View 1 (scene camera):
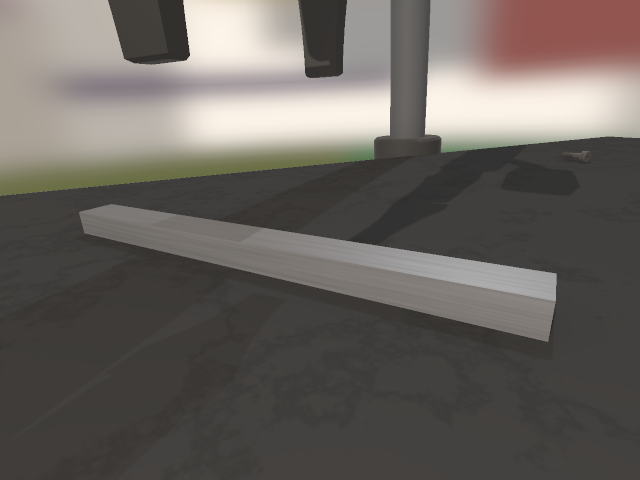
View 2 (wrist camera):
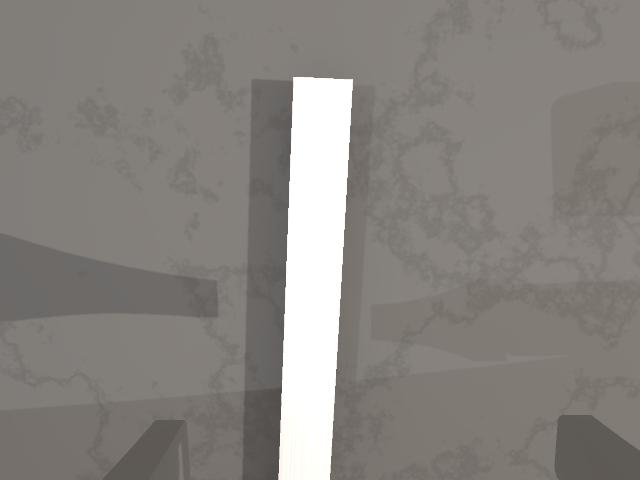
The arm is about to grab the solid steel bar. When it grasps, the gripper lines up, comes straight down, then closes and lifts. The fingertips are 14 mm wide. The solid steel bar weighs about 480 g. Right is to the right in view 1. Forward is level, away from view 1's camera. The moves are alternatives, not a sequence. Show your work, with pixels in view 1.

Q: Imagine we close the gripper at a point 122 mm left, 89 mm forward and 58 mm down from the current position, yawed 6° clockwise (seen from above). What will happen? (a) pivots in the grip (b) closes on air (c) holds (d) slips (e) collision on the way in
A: Open fingertips: [14, 215] and [150, 186]
Their height above the table: 19 mm
Way in: clear.
Between the pads: nothing. They close 6 mm short of it.
Answer: b

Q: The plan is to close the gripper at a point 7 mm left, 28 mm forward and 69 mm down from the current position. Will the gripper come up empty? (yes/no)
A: Open fingertips: [212, 279] and [313, 220]
Their height above the table: 7 mm
Way in: clear.
The fingers overlap it by 6 mm from their tips.
Width at the pads: 19 mm
Once gripped, the pads press on it head-on.
Weight: about 480 g
Center of mass: [247, 247], 10 mm horizontally from the middle of where it's gripped
The pads can hold that.
Answer: no

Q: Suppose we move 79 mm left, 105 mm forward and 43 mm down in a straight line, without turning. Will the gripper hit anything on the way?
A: Path of the gripper's tip: [264, 71] to [167, 166]
Height above the table: 77 mm to 34 mm
Nothing is in the way.
Answer: No.
